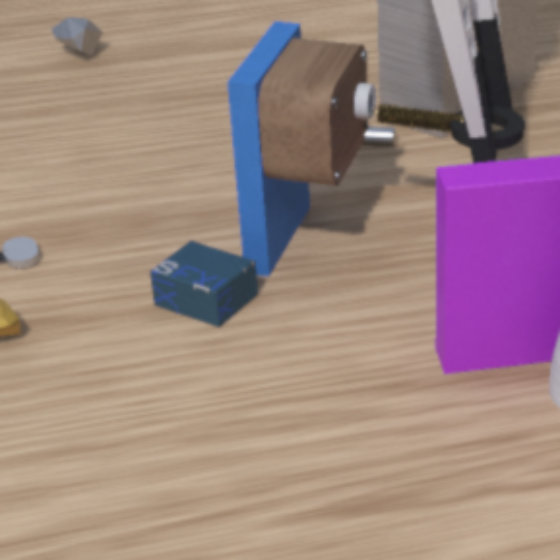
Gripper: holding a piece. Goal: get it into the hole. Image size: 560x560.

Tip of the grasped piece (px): (379, 113)
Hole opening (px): (371, 102)
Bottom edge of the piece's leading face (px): (378, 123)
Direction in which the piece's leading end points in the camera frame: [-0.96, -0.17, 0.21]
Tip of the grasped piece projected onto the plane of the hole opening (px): (375, 112)
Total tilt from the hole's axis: 3°
